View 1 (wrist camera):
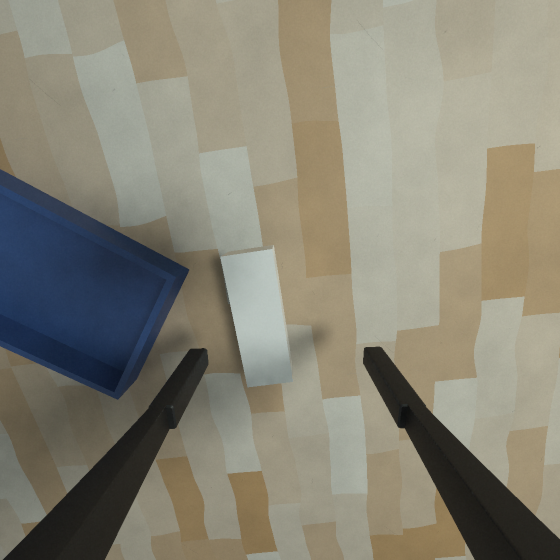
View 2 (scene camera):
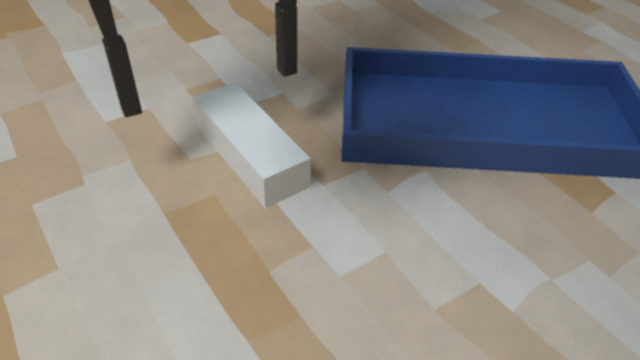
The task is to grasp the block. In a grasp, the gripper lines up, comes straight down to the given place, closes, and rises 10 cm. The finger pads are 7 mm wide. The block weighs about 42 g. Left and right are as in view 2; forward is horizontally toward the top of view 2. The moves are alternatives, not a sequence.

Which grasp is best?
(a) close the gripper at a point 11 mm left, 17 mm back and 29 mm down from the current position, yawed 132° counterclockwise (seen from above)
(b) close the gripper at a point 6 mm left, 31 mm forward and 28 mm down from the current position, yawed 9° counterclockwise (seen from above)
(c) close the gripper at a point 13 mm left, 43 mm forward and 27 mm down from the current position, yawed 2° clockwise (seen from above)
(b)

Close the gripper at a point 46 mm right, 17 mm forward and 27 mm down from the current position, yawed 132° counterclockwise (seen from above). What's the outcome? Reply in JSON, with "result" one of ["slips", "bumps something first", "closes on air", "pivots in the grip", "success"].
{"result": "bumps something first"}

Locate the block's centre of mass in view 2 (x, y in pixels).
(249, 140)

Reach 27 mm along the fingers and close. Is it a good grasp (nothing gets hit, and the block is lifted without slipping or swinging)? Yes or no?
Yes

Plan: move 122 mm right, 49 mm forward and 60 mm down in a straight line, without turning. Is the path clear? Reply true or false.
false

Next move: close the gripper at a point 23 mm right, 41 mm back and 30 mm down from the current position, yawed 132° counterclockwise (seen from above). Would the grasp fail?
Yes.

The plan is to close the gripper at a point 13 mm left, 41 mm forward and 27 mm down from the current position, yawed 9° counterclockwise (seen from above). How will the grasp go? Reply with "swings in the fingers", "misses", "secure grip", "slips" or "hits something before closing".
misses
